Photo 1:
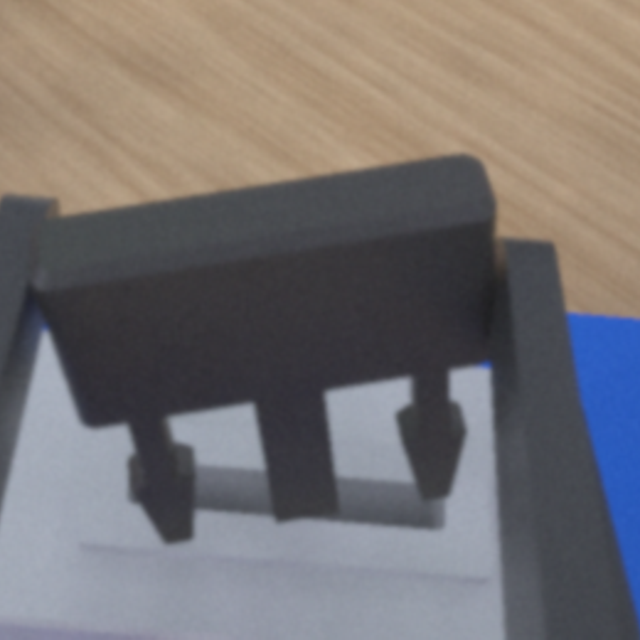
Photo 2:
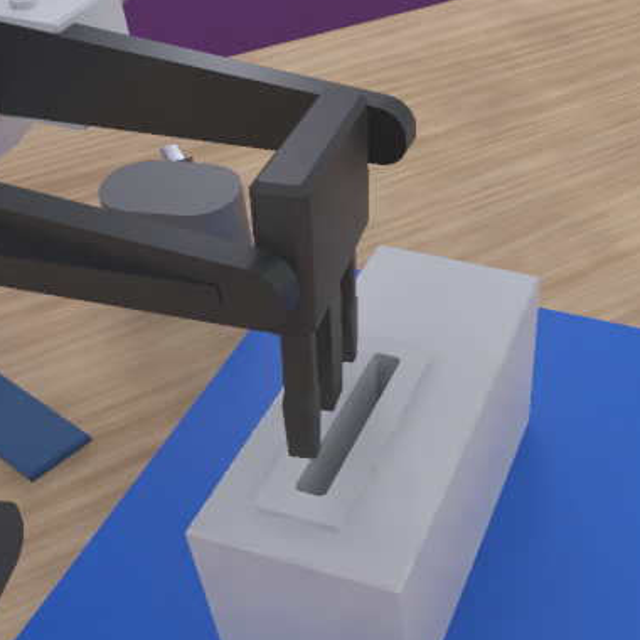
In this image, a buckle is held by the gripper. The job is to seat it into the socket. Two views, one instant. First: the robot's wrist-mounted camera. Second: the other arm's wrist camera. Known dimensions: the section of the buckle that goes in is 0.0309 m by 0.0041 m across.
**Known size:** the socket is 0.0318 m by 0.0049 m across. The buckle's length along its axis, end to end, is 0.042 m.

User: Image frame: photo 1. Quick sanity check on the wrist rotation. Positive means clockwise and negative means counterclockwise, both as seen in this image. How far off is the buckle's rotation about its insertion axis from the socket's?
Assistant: -10.8°
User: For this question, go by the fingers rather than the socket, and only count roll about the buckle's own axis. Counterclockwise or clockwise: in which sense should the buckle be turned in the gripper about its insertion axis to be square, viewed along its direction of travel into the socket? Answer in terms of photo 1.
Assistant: Clockwise
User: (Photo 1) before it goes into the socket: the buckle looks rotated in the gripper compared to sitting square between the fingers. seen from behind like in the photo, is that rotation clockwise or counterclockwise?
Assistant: counterclockwise
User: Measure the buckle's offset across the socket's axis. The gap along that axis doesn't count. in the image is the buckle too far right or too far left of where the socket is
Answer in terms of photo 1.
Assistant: too far right
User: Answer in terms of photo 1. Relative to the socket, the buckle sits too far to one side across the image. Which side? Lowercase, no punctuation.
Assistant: right
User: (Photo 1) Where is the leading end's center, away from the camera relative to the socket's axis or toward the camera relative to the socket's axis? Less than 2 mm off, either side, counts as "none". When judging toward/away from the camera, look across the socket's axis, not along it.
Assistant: toward
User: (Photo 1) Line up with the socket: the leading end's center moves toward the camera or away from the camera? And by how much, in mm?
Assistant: away, 3.1 mm
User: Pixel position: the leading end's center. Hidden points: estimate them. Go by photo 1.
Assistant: [305, 501]
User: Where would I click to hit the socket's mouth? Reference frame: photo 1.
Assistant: [287, 494]
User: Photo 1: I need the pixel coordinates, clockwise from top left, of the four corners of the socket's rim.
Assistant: [132, 458], [444, 485], [446, 531], [125, 503]
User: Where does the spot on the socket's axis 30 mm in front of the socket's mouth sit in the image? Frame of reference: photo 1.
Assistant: [309, 312]
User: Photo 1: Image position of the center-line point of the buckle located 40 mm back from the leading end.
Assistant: [262, 225]
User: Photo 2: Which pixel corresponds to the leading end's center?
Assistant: [325, 400]
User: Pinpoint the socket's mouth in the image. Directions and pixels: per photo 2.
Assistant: [351, 419]
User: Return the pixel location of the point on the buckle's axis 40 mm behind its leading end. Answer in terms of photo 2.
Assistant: [315, 145]
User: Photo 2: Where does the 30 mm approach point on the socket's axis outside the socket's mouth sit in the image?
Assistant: [333, 261]
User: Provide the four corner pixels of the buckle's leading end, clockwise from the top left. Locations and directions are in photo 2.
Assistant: [333, 349], [358, 352], [316, 459], [287, 456]
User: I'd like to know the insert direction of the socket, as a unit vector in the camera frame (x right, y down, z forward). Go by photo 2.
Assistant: [-0.02, 0.70, 0.71]
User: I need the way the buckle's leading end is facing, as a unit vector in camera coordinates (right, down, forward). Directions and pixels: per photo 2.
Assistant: [-0.06, 0.80, 0.60]
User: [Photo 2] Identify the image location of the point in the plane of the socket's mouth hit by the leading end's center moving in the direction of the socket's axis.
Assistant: [328, 421]
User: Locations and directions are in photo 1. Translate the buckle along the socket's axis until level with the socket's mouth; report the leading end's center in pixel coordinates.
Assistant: [302, 525]
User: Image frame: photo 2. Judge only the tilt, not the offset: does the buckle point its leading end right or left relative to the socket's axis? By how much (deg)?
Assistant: left, 4.2°
